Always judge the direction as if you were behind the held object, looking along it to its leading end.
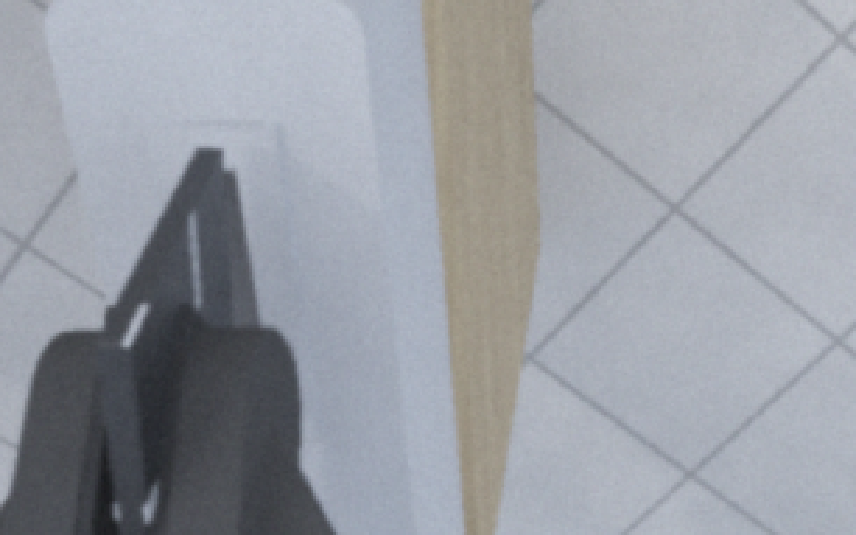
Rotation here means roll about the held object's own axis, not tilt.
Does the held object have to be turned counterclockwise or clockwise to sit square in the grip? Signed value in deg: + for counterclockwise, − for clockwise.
7
